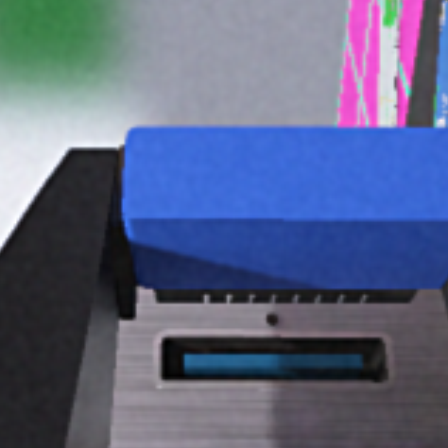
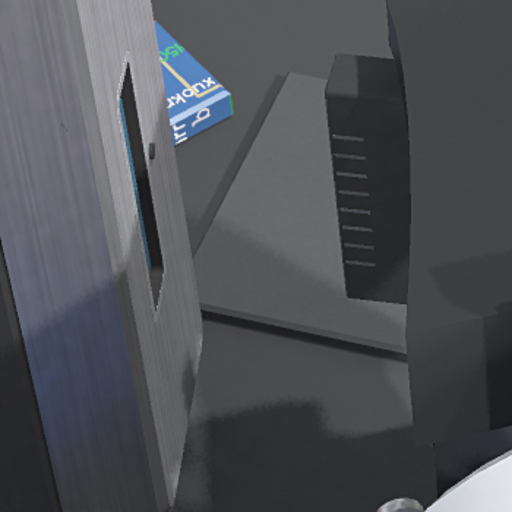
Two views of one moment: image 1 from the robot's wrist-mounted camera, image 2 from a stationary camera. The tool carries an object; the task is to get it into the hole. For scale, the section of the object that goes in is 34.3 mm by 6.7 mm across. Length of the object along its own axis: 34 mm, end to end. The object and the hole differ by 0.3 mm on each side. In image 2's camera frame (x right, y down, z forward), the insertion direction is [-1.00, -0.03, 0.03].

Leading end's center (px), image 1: [282, 280]
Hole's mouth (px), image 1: [273, 359]
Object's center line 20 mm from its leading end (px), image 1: [294, 224]
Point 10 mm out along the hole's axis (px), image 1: [277, 334]
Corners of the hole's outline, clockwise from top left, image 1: [161, 336], [384, 337], [389, 382], [159, 381]
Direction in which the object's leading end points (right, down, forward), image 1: [0.01, 0.44, 0.90]
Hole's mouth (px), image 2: [142, 190]
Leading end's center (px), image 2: [341, 179]
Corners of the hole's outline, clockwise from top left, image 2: [127, 58], [164, 270], [155, 315], [118, 103]
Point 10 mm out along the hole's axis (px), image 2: [229, 193]
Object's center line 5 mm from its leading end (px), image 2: [384, 183]
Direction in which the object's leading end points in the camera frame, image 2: [-0.99, -0.11, 0.10]
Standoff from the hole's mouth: 22.6 mm
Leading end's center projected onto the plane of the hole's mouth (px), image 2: [145, 173]
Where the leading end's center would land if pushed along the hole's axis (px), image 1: [272, 342]
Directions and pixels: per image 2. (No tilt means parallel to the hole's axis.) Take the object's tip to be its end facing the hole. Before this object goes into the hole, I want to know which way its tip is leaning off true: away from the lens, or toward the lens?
Away from the lens
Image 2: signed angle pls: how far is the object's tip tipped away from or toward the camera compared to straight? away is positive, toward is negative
+4.3°
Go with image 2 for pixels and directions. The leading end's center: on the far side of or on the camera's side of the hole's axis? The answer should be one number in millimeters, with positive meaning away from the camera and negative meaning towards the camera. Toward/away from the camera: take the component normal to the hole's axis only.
1.9
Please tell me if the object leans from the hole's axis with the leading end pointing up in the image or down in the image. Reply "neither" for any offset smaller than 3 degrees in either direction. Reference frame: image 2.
Up
